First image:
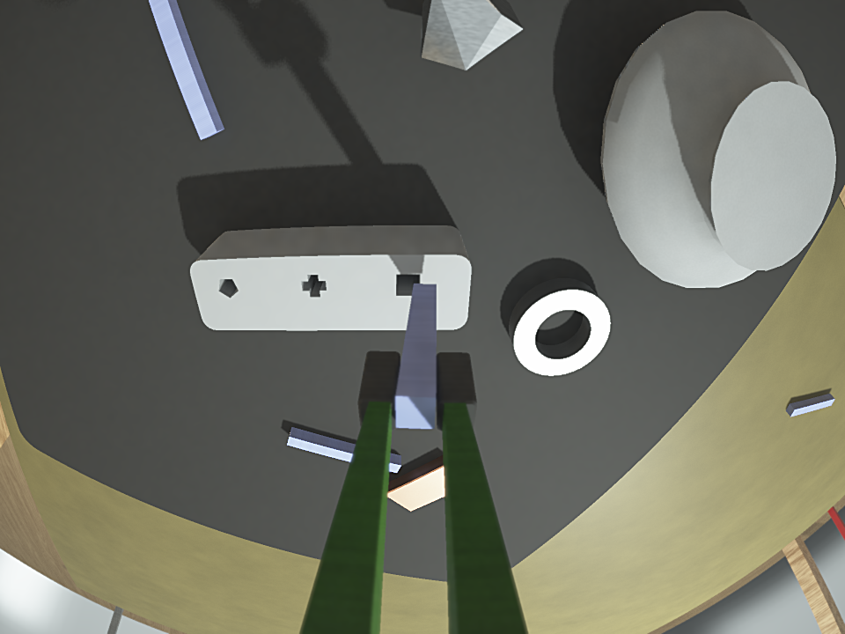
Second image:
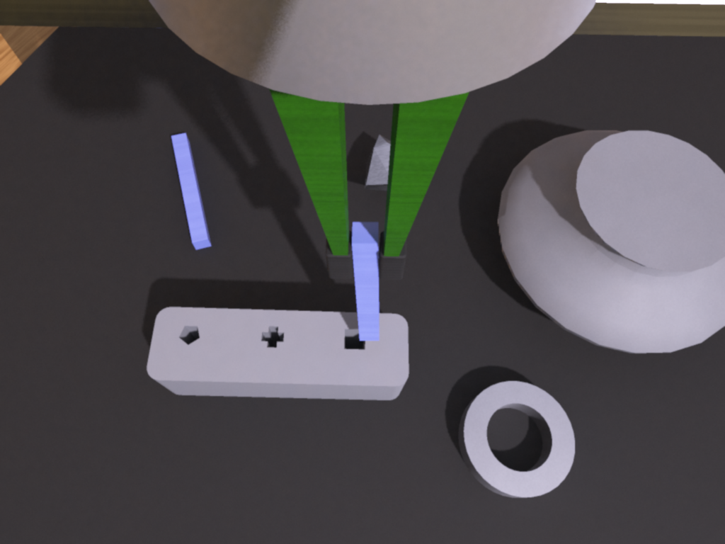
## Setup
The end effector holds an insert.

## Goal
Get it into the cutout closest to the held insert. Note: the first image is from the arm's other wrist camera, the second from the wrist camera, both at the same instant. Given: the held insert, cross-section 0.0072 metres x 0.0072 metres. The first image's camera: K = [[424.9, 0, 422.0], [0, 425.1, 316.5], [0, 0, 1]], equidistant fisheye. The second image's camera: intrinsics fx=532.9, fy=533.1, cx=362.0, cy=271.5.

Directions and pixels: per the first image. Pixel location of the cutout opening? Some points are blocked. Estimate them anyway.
[408, 285]
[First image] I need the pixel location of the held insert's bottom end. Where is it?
[424, 294]
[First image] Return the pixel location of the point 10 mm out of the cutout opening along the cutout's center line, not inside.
[408, 300]
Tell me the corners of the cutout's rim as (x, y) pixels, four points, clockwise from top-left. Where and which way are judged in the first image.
[395, 274], [420, 274], [420, 295], [396, 295]
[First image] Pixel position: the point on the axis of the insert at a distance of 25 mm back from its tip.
[422, 327]
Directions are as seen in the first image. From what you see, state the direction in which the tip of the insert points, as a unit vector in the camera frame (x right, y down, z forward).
[0.03, -0.40, 0.92]
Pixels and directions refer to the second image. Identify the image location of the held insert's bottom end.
[369, 331]
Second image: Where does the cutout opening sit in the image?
[354, 339]
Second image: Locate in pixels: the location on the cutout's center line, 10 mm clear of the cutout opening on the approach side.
[355, 331]
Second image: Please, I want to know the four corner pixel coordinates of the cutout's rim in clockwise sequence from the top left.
[344, 329], [365, 329], [365, 349], [344, 348]
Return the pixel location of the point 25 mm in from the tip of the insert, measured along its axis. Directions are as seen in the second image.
[368, 299]
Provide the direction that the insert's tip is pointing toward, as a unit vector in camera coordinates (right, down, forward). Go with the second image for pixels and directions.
[0.03, 0.53, 0.84]
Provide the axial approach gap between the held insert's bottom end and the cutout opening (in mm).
8
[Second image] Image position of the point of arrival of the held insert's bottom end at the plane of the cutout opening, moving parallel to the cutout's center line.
[368, 337]
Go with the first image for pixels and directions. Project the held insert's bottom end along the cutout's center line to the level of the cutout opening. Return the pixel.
[424, 283]
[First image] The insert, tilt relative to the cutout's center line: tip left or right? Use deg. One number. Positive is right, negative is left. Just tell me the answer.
+3.7
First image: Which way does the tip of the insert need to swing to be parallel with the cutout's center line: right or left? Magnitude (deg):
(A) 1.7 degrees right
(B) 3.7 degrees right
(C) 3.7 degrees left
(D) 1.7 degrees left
C
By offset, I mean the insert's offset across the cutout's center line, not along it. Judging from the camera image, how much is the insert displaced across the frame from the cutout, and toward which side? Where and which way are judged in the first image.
5 mm toward the right
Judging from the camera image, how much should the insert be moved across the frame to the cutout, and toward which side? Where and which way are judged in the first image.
5 mm toward the left
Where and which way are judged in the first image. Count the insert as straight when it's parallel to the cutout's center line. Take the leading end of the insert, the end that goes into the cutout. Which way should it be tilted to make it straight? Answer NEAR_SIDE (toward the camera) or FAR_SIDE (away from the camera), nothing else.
NEAR_SIDE
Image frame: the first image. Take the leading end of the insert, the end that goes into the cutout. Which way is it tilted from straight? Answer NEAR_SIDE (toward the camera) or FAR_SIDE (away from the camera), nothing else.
FAR_SIDE
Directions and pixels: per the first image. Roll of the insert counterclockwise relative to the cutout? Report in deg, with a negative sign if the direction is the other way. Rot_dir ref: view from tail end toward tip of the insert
-0.1
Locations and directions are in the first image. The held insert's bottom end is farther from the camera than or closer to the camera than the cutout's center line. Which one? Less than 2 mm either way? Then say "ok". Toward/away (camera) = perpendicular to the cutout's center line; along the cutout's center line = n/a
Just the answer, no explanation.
ok
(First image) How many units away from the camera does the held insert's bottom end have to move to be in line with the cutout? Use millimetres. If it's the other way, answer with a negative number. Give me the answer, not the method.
0
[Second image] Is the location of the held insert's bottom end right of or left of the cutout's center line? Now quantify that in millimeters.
5 mm right
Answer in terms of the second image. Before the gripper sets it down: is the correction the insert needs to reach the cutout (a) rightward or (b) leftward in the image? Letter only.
b
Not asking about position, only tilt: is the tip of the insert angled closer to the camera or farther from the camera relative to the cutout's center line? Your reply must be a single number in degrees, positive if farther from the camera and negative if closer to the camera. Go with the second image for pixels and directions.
-8.0
